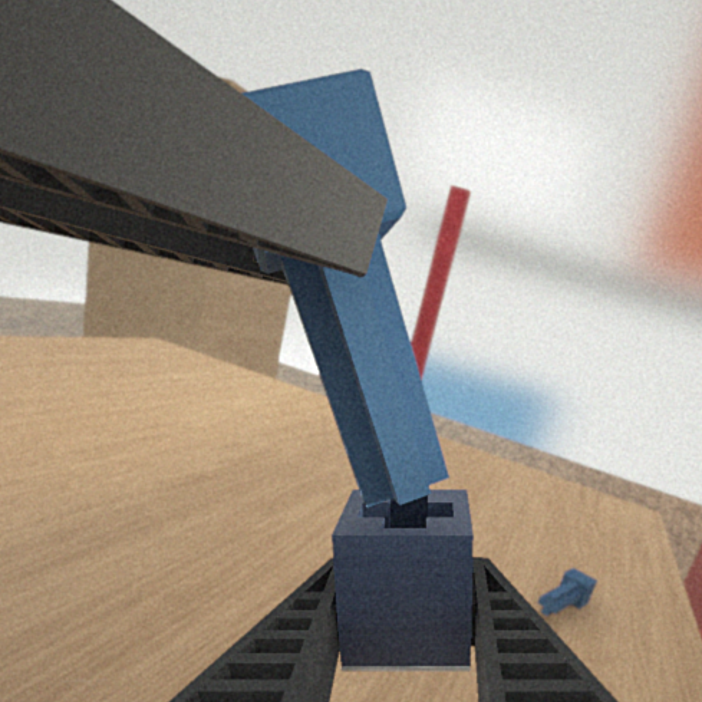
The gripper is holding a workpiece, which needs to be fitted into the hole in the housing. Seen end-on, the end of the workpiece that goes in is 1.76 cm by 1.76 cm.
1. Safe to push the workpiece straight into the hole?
No. Swing the workpiece's back end 16° to the right and 2° toward the viewer, pivoting on its tip. Roll it 17° clockwise, as seen from its back end. Move the workpiece 4.0 mm away from the viewer. Then slide it straight in.
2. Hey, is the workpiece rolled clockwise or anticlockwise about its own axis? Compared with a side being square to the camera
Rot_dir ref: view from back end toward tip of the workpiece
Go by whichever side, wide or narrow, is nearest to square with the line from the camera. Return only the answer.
anticlockwise
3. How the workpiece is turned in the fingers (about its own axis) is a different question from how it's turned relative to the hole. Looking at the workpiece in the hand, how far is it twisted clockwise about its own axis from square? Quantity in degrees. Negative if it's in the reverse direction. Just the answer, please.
0
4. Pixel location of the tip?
[405, 489]
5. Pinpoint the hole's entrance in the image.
[406, 509]
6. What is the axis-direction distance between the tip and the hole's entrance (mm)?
6.1
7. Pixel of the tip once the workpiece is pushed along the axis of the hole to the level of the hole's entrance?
[406, 516]
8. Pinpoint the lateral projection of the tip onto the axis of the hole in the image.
[405, 483]
